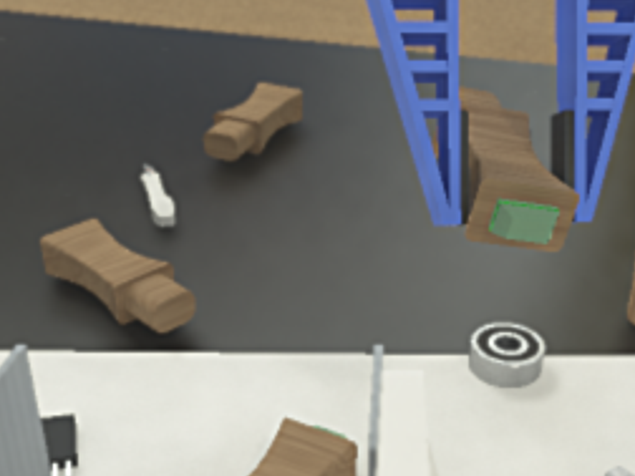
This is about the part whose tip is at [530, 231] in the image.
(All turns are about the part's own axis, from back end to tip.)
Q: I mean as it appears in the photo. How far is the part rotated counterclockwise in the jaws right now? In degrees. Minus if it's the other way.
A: -10
